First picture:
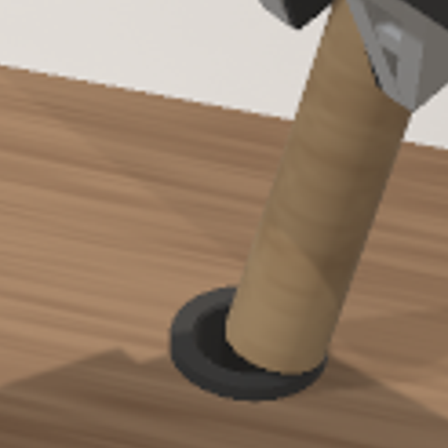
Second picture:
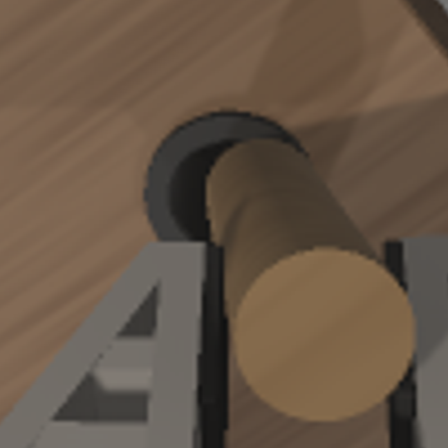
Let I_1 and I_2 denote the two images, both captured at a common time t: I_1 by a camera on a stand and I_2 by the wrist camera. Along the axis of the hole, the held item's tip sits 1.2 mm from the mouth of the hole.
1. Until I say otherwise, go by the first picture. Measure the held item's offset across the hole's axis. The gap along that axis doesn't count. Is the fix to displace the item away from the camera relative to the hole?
Yes
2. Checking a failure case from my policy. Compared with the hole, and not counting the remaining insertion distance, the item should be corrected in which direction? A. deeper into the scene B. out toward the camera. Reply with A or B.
A
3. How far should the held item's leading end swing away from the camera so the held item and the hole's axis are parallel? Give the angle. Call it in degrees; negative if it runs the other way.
+4.2
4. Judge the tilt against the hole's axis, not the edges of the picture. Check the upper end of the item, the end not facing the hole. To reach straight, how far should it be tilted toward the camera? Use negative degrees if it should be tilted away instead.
4.2°
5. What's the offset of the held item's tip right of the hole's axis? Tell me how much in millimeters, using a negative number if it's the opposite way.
+2.6
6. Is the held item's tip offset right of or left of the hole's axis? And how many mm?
2.6 mm right
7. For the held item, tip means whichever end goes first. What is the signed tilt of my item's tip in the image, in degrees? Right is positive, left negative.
-11.0°
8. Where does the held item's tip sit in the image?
(275, 339)
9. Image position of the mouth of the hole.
(249, 336)
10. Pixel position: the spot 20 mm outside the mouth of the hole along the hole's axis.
(262, 180)
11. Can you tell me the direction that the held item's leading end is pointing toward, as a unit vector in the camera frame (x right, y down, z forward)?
[-0.16, 0.79, 0.60]
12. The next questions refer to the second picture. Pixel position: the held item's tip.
(262, 194)
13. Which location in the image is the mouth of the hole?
(230, 198)
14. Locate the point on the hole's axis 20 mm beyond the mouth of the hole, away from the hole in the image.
(222, 279)
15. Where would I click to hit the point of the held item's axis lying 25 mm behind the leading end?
(283, 241)
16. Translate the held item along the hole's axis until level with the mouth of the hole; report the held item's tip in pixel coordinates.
(263, 190)
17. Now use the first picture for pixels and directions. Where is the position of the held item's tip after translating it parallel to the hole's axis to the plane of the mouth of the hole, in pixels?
(274, 349)
